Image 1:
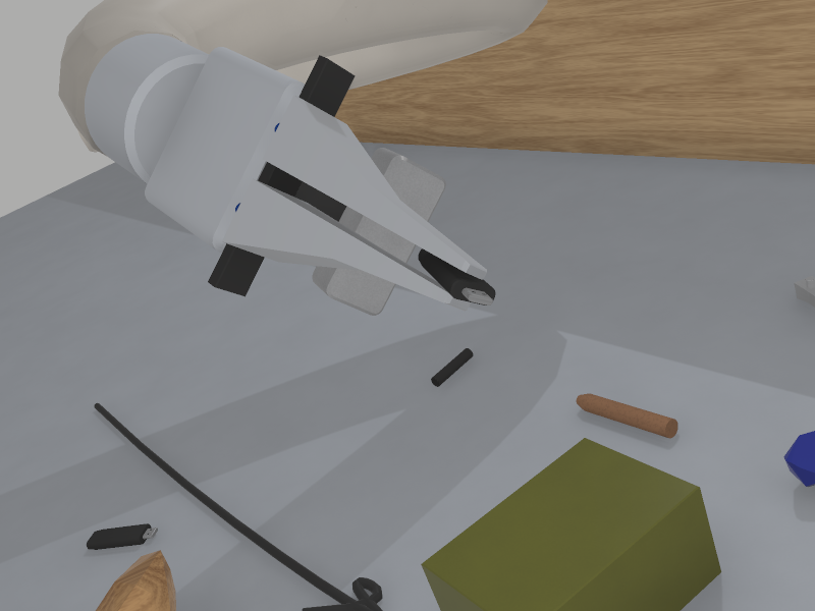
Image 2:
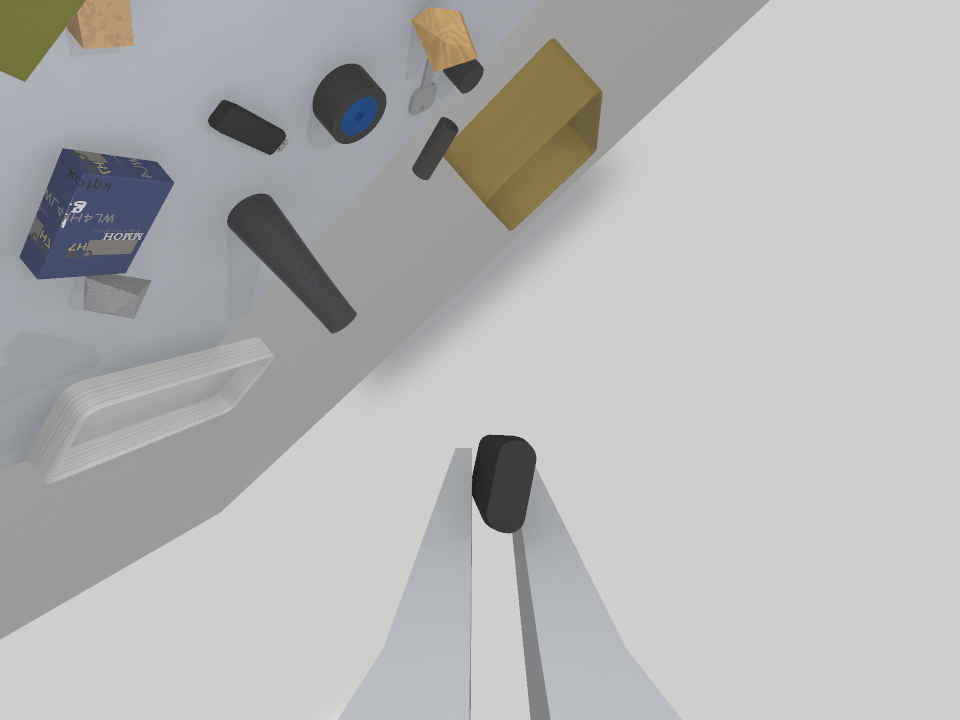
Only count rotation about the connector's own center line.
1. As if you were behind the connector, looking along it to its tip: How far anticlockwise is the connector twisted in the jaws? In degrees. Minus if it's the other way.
-12

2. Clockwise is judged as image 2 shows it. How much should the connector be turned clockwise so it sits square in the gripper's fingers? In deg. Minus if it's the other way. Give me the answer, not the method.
-12

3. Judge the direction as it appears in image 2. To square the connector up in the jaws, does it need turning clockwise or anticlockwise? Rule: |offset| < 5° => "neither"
Anticlockwise
